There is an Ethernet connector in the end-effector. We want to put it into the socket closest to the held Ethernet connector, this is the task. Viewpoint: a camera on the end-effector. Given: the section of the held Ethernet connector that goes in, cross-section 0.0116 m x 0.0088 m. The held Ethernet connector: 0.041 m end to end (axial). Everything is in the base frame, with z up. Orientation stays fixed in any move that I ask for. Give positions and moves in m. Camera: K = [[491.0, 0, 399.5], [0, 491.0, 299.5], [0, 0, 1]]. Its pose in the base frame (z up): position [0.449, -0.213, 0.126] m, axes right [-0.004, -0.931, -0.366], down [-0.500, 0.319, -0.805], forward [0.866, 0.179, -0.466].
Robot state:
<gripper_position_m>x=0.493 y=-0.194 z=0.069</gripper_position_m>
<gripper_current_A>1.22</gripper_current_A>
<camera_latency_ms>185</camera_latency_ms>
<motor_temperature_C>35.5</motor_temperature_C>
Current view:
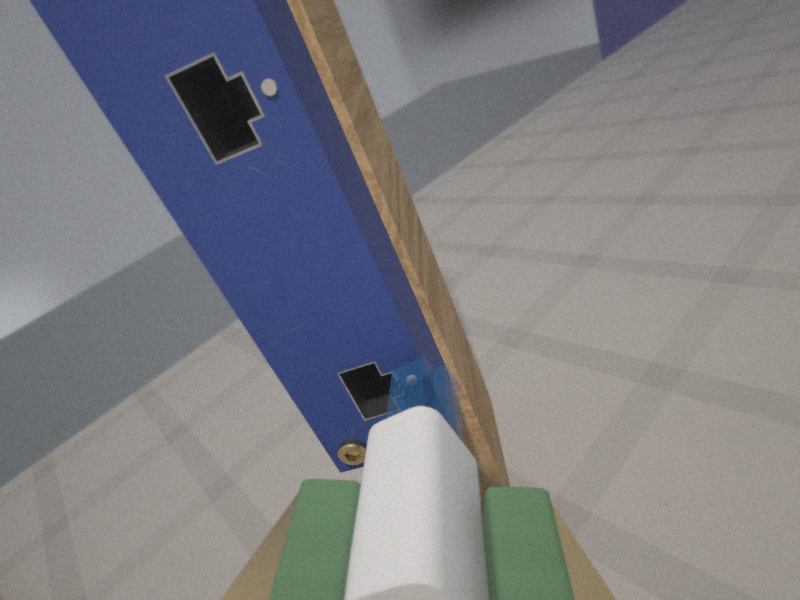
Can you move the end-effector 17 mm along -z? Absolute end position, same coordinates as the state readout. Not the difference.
x=0.493 y=-0.194 z=0.052

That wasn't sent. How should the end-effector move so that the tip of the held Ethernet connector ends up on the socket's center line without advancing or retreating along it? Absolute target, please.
x=0.493 y=-0.183 z=0.069
